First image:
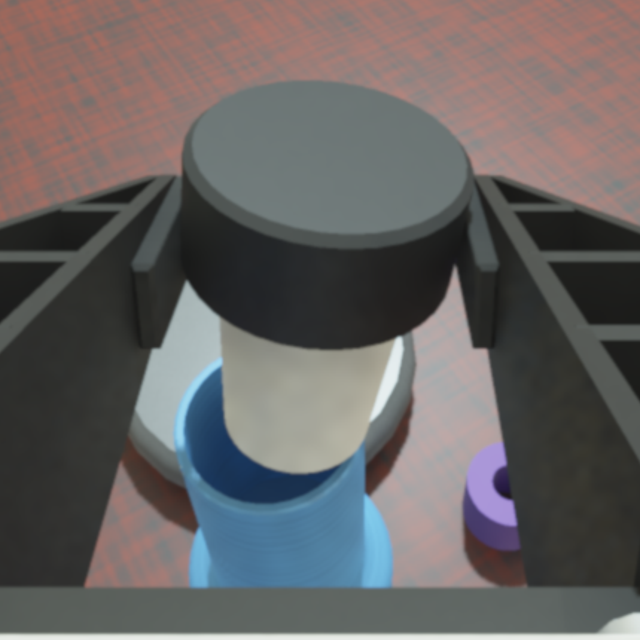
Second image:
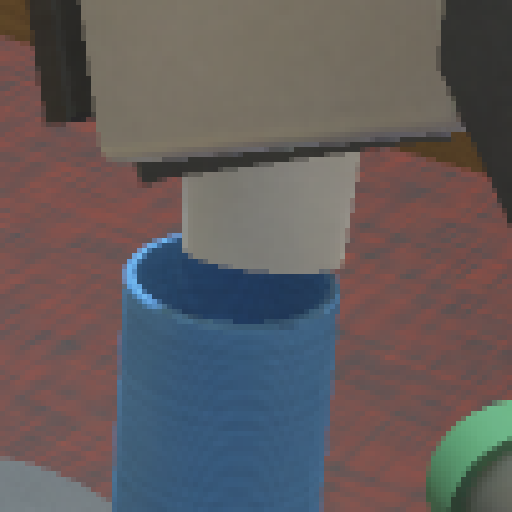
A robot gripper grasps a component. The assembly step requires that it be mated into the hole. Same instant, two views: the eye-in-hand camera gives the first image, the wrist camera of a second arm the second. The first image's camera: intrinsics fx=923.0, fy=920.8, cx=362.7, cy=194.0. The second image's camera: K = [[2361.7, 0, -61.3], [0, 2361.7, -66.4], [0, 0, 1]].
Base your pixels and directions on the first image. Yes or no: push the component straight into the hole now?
No. Tilt the component's top 9 degrees left and 11 degrees closer to the camera, pivoting on its leading end. Shift the component 0.38 cm left and 0.08 cm farther from the camera. Then push it straight in.
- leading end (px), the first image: [297, 413]
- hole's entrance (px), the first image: [269, 421]
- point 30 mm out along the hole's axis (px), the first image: [249, 291]
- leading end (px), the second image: [262, 254]
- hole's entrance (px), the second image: [231, 277]
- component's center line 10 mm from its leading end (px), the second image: [268, 173]
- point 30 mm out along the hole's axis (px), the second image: [248, 46]
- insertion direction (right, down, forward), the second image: [-0.03, 0.95, 0.32]
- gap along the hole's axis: 0.25 cm
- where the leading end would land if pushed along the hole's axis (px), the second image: [260, 273]
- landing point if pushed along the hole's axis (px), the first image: [298, 422]
